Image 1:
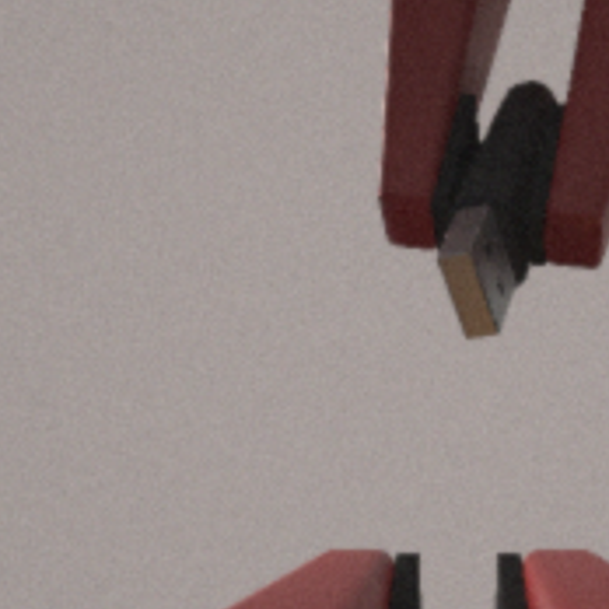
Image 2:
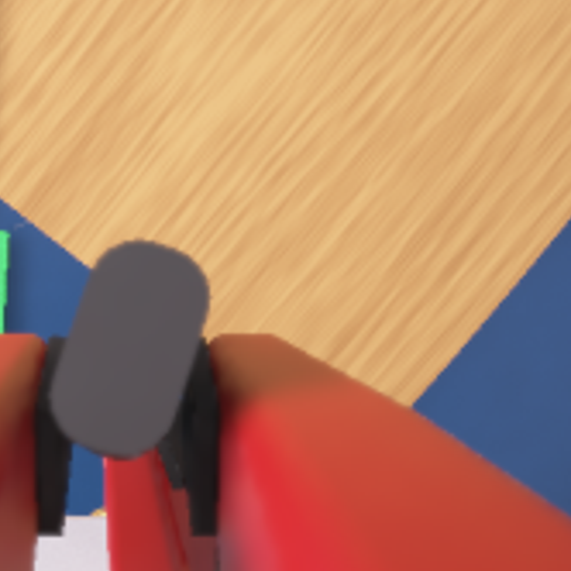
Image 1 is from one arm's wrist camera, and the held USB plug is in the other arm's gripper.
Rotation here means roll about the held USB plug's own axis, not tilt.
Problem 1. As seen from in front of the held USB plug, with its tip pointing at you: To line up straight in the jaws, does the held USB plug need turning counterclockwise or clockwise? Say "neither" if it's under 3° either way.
clockwise
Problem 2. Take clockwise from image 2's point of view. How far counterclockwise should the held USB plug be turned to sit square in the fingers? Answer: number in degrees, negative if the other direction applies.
+18
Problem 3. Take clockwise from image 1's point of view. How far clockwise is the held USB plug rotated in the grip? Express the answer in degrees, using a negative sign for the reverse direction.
-18
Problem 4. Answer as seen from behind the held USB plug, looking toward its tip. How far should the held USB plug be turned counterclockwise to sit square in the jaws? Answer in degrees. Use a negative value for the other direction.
+18
